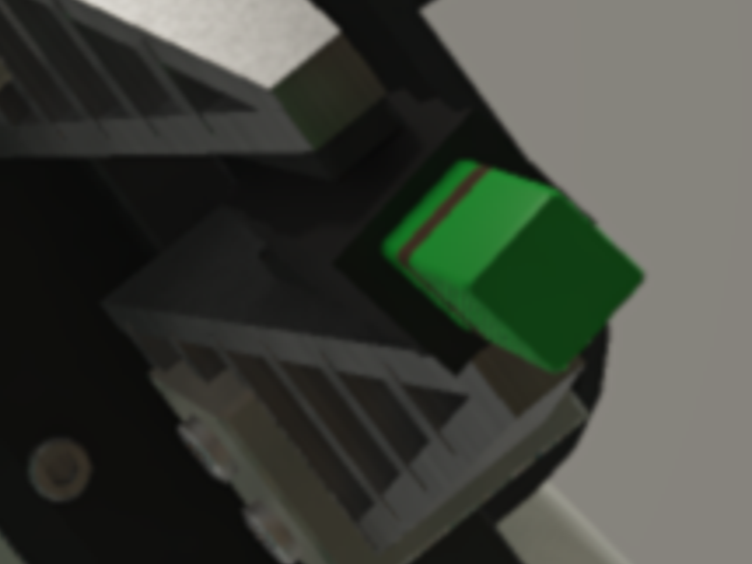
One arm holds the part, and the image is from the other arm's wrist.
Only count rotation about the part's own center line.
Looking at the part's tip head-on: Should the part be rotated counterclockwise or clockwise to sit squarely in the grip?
clockwise
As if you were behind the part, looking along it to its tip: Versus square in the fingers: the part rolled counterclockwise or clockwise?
clockwise
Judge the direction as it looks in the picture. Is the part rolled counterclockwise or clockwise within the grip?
counterclockwise
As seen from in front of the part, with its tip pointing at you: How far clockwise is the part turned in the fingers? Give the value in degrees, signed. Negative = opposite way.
-10.2
